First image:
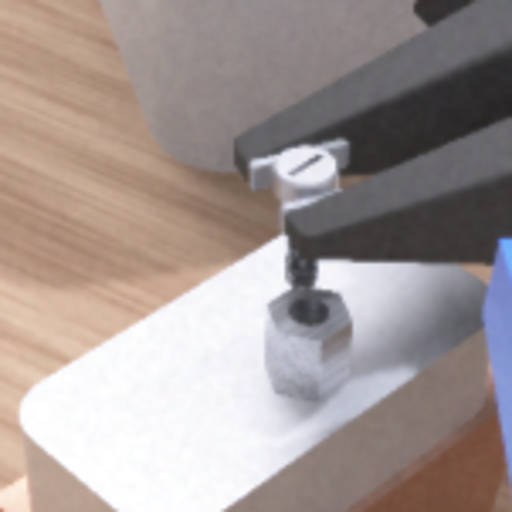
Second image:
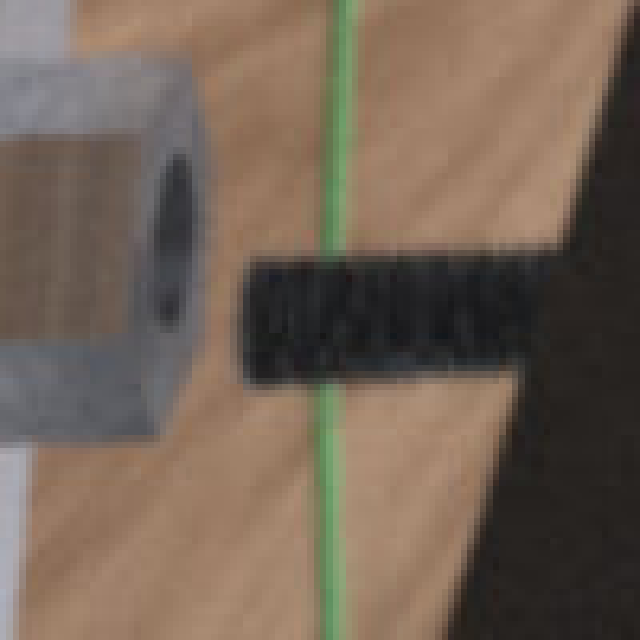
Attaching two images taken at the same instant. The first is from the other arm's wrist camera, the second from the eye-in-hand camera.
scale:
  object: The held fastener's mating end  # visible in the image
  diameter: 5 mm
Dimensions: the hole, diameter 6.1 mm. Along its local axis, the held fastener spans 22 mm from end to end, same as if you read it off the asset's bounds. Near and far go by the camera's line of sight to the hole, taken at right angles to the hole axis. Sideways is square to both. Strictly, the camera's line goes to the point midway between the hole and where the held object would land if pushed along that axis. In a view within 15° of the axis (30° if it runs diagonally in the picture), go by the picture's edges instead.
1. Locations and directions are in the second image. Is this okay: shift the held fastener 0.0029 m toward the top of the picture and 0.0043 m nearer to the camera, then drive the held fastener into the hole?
Yes. It's already straight, so go ahead.
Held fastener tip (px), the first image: (301, 279)
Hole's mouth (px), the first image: (309, 312)
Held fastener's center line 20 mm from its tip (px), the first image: (305, 175)
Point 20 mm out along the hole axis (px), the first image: (313, 207)
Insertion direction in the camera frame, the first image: [0.05, 0.77, 0.64]
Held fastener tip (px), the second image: (248, 322)
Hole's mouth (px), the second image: (174, 240)
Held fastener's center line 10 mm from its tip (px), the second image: (505, 310)
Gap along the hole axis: 0.0020 m
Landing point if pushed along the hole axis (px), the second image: (196, 324)
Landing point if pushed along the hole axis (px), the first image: (300, 289)
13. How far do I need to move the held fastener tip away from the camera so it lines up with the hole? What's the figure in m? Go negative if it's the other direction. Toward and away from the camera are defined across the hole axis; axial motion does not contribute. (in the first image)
-0.0050
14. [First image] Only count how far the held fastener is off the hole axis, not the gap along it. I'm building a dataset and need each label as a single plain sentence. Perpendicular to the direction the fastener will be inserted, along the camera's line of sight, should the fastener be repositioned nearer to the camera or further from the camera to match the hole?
It should be repositioned nearer to the camera.
